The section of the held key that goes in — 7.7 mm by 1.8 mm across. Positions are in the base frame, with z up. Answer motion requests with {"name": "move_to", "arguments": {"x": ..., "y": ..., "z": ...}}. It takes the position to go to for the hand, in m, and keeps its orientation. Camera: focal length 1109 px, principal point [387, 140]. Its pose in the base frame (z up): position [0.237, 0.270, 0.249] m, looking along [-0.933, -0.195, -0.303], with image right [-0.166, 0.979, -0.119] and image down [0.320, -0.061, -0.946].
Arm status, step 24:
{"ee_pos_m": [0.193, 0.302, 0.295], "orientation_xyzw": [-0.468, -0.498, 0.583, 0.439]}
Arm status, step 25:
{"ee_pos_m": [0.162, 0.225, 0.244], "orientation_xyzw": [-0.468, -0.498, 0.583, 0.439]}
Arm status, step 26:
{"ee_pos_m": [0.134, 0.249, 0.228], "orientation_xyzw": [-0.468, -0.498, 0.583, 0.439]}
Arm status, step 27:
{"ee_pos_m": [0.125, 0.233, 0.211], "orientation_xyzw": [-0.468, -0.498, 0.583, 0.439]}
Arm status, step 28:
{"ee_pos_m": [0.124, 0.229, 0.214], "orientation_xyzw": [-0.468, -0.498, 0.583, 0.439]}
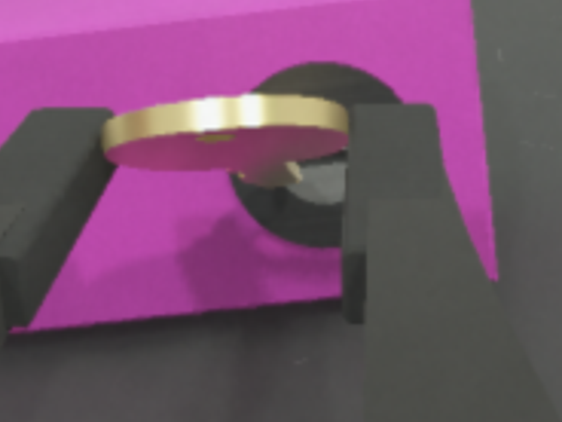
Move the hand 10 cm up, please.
{"name": "move_to", "arguments": {"x": 0.124, "y": 0.229, "z": 0.314}}

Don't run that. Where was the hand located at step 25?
[0.162, 0.225, 0.244]

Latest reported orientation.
[-0.468, -0.498, 0.583, 0.439]
